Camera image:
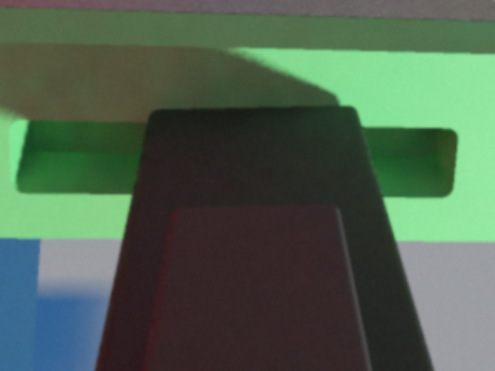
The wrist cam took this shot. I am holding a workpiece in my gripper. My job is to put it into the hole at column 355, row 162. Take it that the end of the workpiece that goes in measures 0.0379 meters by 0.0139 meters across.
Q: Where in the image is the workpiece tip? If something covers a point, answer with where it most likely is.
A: (254, 140)
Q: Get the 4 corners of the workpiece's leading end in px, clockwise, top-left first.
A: (152, 111), (354, 107), (352, 168), (154, 173)
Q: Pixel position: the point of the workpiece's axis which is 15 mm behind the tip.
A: (255, 179)
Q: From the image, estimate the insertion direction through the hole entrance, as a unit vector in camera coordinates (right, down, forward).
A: [-0.08, -0.27, 0.96]
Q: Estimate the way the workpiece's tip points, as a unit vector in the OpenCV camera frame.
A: [-0.09, -0.30, 0.95]
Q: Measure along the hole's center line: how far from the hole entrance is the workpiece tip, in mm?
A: 1.8 mm
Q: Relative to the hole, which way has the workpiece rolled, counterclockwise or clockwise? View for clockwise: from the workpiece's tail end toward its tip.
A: counterclockwise
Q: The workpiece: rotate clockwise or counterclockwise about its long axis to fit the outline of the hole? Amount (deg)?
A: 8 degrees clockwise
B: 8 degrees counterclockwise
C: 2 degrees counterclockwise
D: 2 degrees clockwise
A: D
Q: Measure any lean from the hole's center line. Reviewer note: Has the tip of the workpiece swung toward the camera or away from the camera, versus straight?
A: The tip has swung 2° toward the camera.
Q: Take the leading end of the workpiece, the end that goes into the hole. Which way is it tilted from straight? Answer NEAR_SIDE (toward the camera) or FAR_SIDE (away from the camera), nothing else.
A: NEAR_SIDE
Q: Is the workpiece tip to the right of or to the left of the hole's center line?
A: left
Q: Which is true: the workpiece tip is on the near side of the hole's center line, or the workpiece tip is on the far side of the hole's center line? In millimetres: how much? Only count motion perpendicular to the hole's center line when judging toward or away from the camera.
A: 8.2 mm to the near side
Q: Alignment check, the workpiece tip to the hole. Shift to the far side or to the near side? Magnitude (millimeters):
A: 8.2 mm to the far side
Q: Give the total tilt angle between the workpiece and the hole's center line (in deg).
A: 2
